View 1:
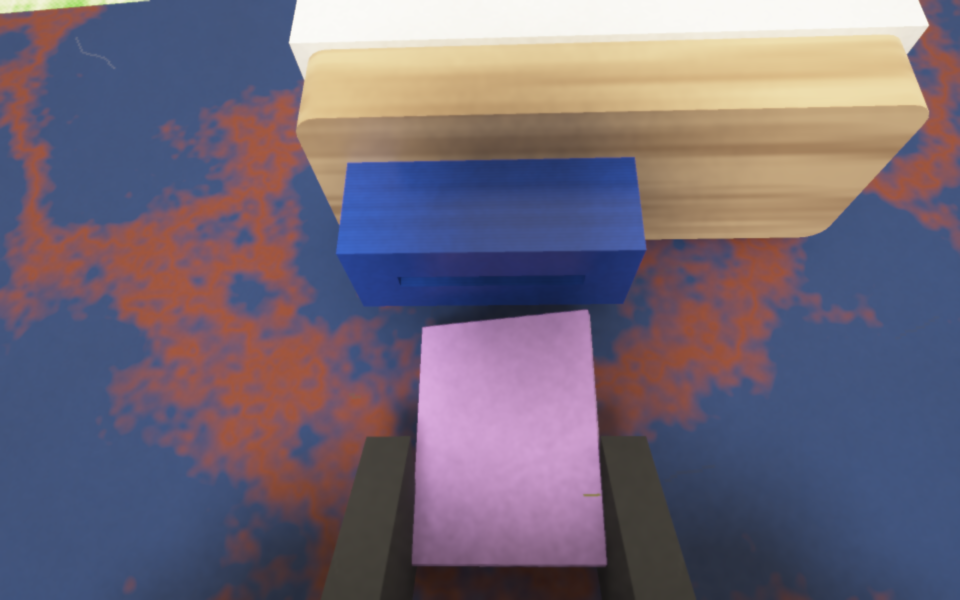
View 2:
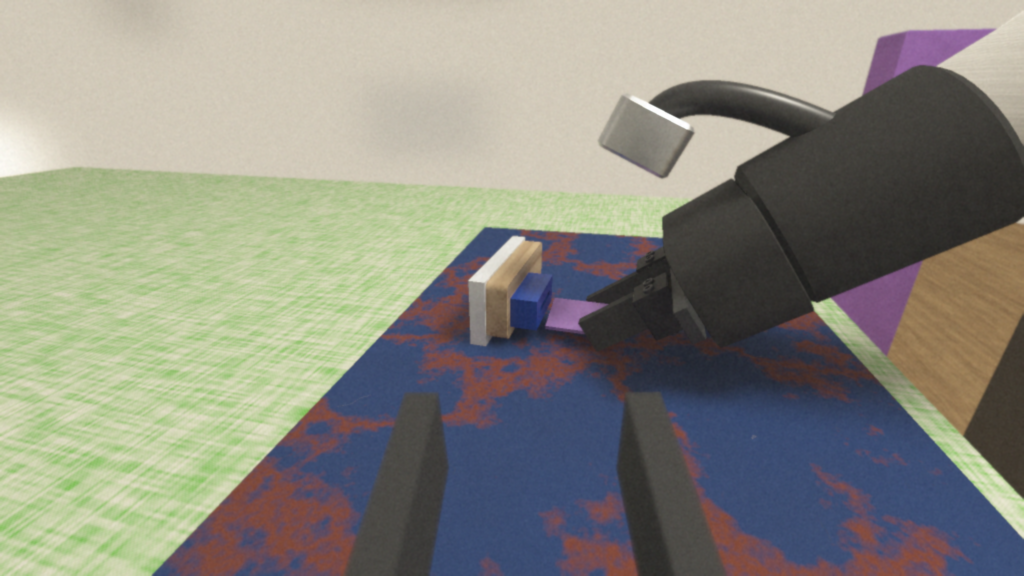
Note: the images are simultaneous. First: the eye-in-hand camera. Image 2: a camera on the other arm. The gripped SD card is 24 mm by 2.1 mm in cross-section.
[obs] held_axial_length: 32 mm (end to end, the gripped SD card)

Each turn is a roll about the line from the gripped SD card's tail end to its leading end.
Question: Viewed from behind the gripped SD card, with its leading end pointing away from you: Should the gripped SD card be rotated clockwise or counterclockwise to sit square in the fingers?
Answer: Clockwise
